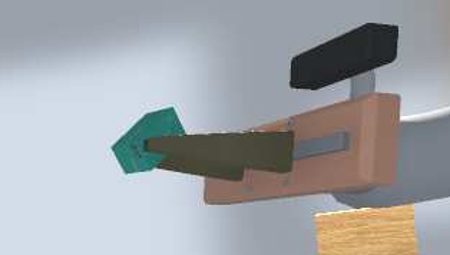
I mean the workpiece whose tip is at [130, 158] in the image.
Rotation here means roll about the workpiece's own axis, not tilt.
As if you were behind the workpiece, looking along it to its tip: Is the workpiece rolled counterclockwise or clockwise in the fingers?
counterclockwise
